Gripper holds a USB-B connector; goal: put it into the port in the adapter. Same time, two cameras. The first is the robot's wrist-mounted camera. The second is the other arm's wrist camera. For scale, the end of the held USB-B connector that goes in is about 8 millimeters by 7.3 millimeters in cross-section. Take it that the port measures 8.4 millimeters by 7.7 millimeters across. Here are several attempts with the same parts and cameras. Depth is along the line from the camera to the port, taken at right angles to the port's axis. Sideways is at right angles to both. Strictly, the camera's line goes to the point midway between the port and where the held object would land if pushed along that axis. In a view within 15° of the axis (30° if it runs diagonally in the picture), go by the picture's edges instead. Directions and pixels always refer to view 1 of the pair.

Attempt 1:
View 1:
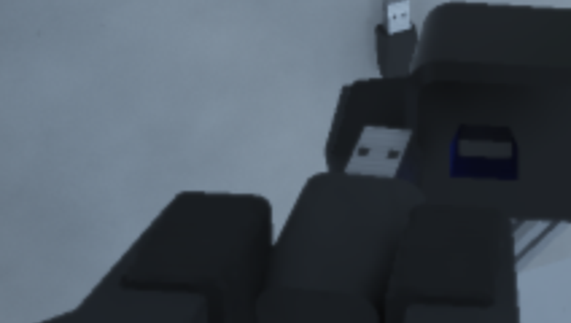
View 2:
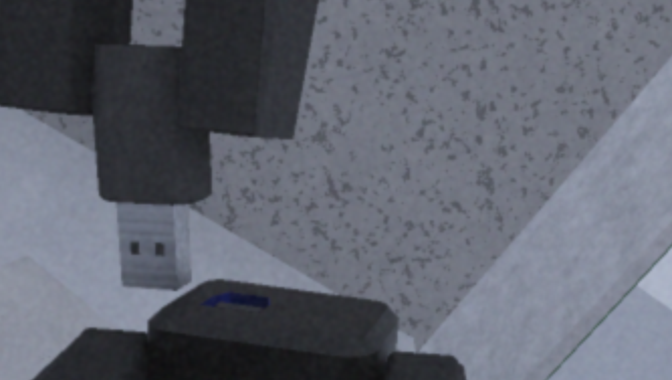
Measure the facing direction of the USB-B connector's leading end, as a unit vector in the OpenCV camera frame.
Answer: [0.07, -0.52, 0.85]

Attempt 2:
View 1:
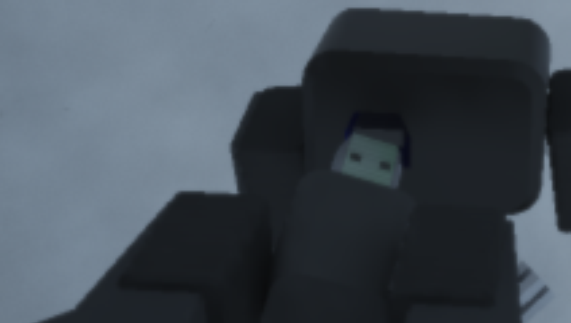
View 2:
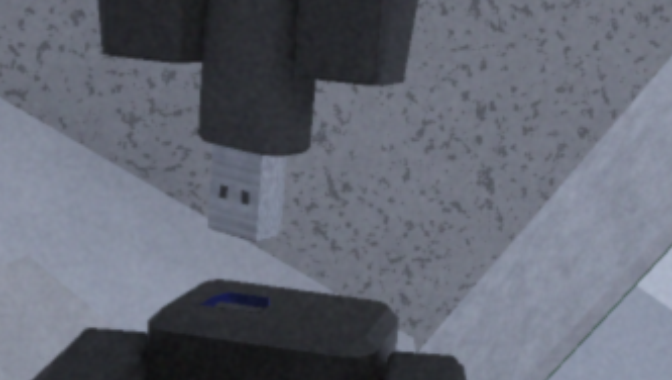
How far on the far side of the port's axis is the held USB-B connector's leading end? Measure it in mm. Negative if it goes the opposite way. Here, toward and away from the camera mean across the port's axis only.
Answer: -1
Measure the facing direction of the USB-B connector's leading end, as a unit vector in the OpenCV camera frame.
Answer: [-0.05, -0.45, 0.89]

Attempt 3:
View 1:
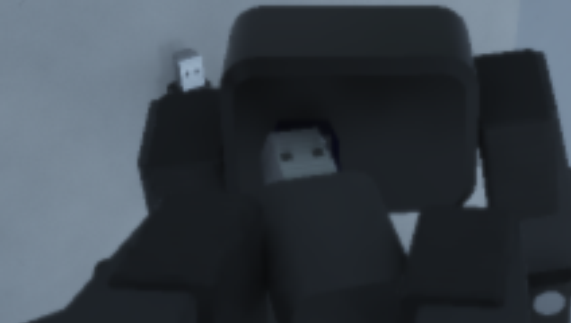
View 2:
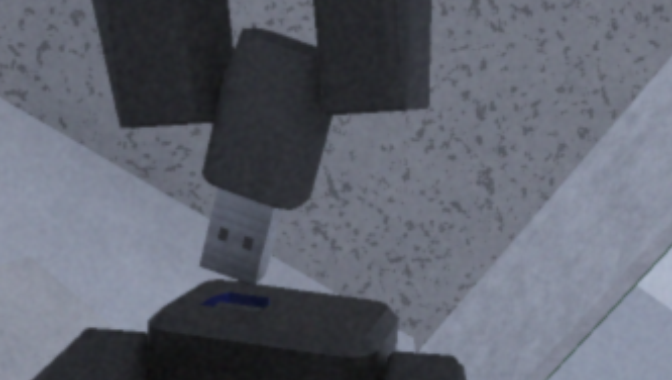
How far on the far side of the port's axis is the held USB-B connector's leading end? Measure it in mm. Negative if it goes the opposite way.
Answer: -1
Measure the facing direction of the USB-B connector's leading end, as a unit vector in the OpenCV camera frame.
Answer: [-0.39, -0.50, 0.77]
